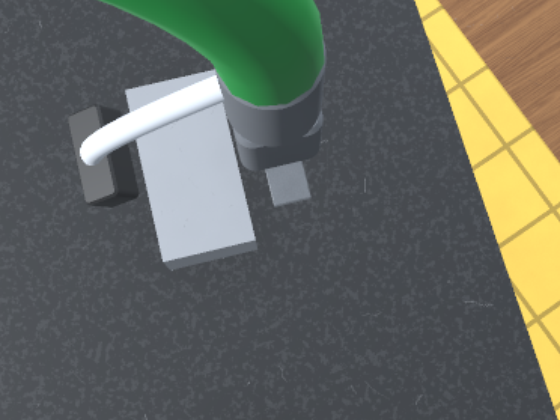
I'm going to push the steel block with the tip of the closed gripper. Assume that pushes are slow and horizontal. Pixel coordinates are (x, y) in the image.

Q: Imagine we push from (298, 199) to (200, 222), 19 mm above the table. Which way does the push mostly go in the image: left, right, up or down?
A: left

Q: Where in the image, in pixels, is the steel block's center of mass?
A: (192, 171)

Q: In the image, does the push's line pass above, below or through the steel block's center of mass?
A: Below it

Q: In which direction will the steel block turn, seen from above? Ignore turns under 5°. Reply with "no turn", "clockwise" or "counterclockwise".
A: clockwise
